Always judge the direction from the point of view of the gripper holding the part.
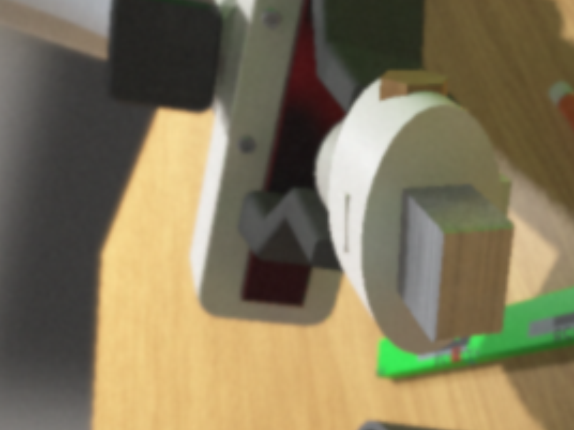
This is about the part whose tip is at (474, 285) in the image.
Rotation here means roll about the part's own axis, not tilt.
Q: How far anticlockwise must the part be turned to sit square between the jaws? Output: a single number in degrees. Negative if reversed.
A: 12.5
